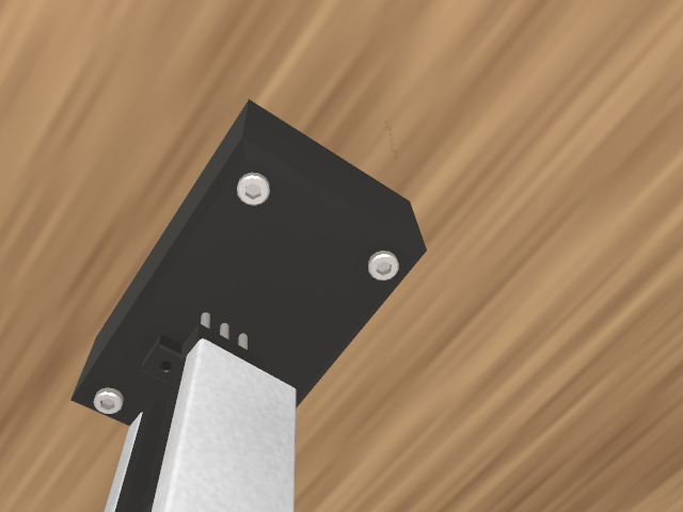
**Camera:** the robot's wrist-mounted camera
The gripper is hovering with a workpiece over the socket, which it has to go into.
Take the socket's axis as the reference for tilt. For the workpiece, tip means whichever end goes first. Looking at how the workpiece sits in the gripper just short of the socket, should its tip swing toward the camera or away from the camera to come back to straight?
Its tip should swing 7° toward the camera.
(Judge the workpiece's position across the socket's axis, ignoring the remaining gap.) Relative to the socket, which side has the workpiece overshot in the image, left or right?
Right
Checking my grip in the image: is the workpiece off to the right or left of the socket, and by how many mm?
Right, 5 mm
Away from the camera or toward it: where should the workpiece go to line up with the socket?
Away from it
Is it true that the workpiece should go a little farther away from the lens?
Yes
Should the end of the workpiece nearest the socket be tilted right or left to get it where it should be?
right
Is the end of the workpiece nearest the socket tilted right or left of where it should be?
left
